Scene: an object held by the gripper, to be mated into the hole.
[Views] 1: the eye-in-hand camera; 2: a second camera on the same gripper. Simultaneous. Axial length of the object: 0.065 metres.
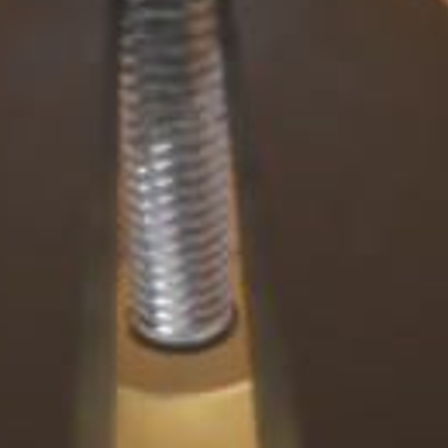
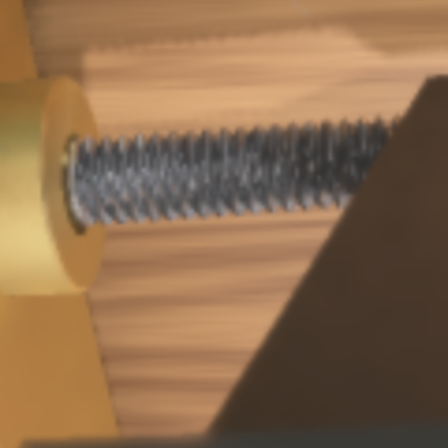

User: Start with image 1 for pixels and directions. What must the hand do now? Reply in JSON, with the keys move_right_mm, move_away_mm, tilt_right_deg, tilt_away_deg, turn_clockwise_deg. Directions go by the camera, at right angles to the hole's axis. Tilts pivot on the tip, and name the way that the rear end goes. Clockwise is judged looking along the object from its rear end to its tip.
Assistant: {"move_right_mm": 0.0, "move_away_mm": -0.4, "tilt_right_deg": 0, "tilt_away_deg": 0, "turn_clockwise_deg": 0}
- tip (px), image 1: (181, 315)
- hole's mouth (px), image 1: (181, 318)
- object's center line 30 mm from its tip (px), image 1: (171, 54)
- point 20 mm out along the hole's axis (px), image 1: (175, 152)
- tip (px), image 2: (79, 182)
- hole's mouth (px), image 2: (77, 184)
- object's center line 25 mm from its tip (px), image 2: (305, 166)
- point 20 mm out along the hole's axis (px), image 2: (257, 171)
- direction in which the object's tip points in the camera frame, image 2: [-0.99, 0.09, 0.05]
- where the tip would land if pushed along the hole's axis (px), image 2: (78, 182)
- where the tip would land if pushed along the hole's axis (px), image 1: (181, 316)
